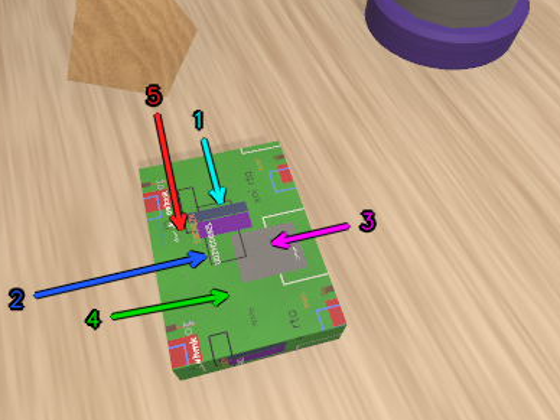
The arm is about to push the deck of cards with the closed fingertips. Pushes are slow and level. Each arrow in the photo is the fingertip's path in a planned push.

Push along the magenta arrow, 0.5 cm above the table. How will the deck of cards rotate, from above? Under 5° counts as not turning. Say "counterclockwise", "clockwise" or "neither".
neither
